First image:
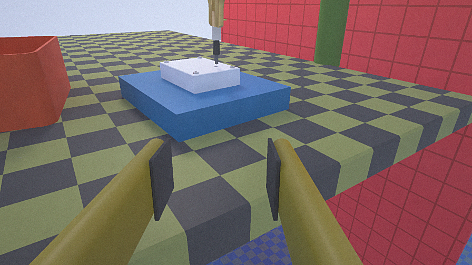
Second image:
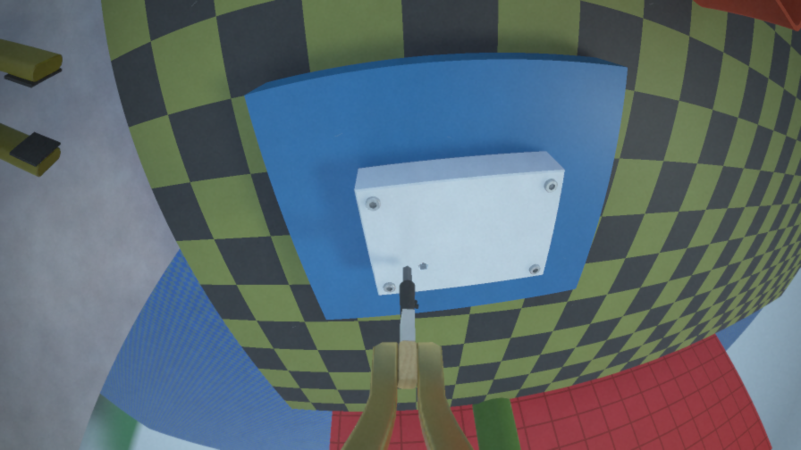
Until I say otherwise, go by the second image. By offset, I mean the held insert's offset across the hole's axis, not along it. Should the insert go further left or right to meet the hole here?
right

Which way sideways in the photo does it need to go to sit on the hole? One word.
right

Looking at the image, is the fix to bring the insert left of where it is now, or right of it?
The fix is to bring it right.

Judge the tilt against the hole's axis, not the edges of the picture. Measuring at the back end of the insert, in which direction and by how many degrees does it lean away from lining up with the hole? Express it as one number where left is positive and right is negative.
+3°

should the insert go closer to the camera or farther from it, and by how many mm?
farther from the camera, 4 mm
